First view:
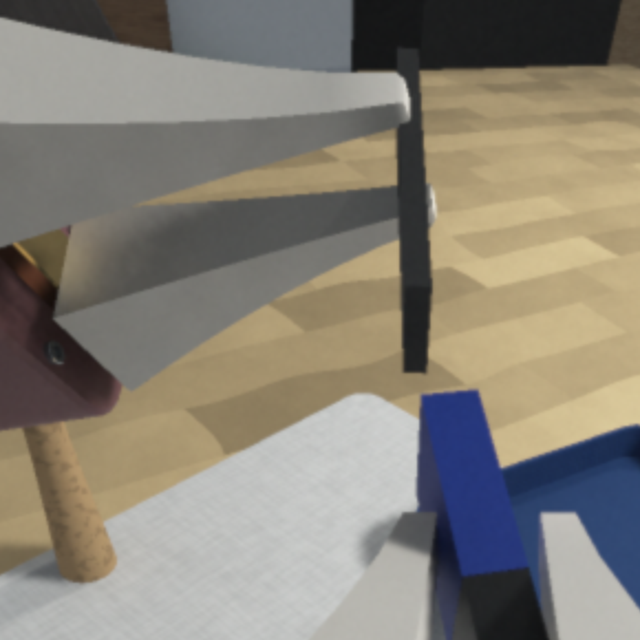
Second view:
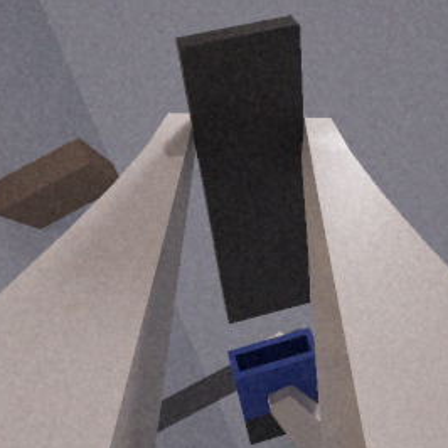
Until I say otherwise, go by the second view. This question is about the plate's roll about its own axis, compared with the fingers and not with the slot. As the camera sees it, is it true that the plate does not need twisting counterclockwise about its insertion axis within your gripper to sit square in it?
Yes
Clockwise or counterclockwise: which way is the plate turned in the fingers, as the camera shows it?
counterclockwise
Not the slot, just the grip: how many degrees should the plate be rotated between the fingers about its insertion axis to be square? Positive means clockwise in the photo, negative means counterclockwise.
16°
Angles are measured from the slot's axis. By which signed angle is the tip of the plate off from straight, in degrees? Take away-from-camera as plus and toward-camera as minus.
-8°
